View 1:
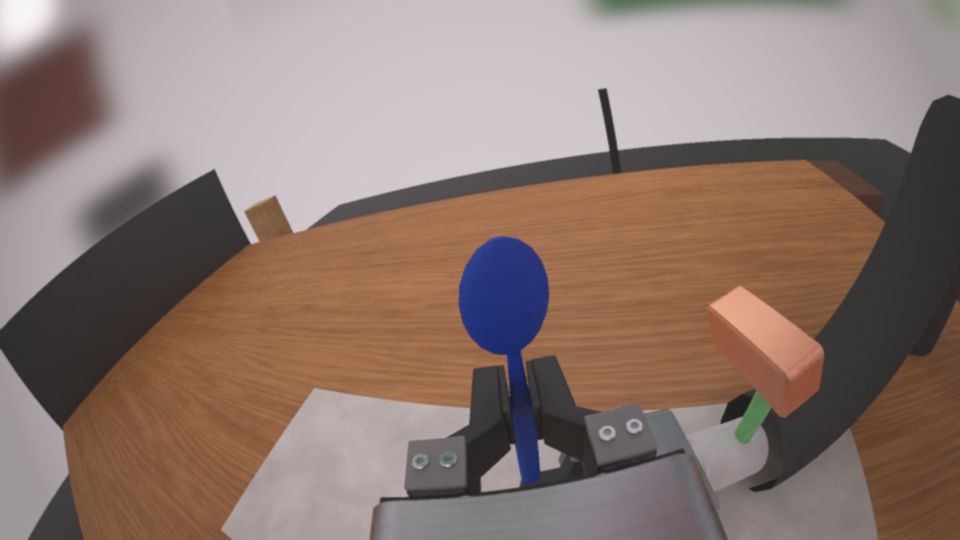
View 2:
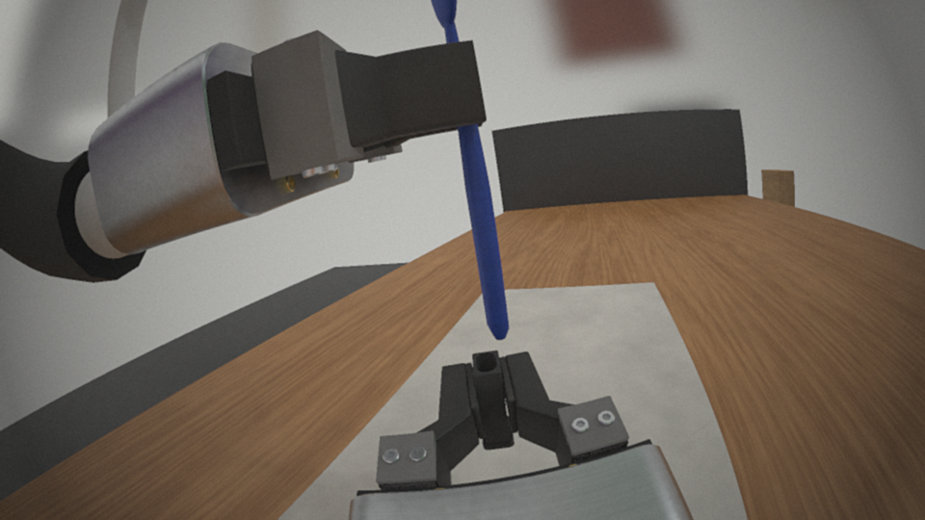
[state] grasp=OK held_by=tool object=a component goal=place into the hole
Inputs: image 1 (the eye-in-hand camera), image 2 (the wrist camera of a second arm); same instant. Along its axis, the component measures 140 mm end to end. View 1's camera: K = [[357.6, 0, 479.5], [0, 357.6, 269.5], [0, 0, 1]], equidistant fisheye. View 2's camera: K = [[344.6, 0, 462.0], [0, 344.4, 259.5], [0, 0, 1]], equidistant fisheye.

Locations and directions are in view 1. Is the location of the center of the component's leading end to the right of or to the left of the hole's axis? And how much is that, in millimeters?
left, 0.8 mm

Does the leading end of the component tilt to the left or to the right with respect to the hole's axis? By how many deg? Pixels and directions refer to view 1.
0°

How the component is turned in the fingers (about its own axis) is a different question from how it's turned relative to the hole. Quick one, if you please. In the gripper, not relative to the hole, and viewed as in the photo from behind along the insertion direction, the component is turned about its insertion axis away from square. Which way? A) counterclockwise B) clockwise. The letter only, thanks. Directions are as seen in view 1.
A

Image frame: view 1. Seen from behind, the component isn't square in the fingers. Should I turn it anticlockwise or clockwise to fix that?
clockwise

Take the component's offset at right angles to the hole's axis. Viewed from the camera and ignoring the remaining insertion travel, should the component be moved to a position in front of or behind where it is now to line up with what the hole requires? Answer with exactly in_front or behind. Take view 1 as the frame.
in_front

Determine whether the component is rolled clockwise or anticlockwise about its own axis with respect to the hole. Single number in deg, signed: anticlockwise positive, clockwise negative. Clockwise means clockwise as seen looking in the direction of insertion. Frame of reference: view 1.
14

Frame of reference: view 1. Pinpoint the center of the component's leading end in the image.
(531, 480)

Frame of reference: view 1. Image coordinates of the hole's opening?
(535, 496)

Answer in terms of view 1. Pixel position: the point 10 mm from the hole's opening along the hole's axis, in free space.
(534, 489)

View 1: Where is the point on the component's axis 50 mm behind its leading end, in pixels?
(524, 431)

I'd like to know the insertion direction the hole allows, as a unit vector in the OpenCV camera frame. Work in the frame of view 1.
[0.17, 0.85, 0.51]

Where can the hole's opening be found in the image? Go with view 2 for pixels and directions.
(486, 362)

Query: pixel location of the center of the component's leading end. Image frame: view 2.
(499, 335)

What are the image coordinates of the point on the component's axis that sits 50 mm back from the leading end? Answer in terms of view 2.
(477, 187)

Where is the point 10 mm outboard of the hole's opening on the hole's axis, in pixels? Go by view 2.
(482, 338)

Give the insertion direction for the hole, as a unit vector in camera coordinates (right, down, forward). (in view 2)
[0.16, 0.93, 0.32]

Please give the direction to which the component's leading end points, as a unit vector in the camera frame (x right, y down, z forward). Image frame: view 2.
[0.16, 0.93, 0.33]

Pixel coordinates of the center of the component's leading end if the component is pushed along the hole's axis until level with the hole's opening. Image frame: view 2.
(502, 358)

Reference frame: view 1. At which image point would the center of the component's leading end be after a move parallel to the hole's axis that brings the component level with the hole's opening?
(532, 487)
